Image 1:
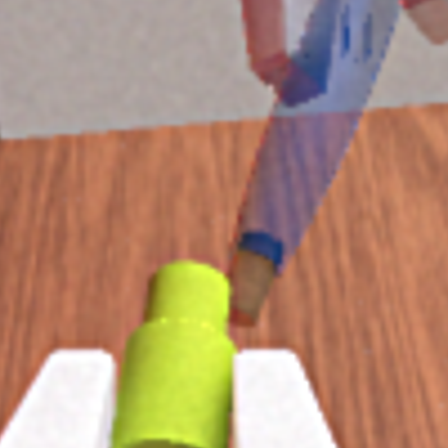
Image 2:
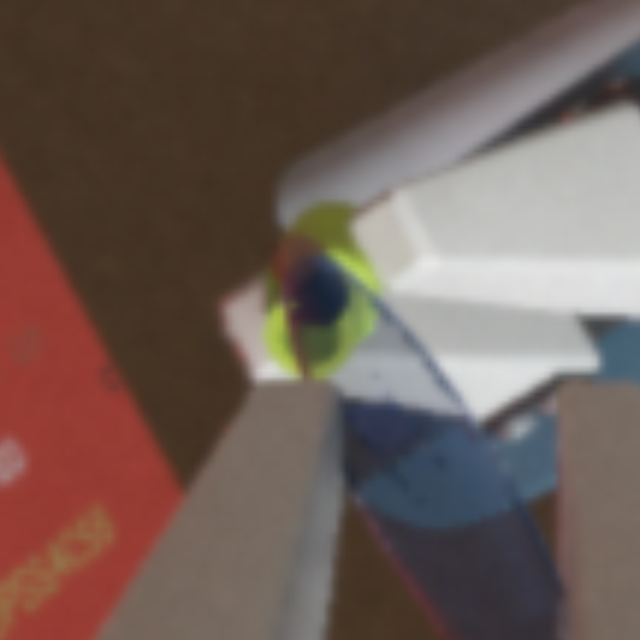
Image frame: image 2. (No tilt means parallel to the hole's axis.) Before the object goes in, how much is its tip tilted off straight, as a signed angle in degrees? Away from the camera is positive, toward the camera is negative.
+7°
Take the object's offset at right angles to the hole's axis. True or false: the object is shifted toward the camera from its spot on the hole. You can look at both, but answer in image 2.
True
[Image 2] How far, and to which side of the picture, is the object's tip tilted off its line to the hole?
19° to the left
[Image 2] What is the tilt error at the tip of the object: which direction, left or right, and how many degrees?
Left, 19°
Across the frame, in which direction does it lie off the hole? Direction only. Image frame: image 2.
left
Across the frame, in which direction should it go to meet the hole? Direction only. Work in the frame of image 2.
right
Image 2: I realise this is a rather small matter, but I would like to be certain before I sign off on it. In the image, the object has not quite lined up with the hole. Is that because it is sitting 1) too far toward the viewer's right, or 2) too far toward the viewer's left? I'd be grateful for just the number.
2
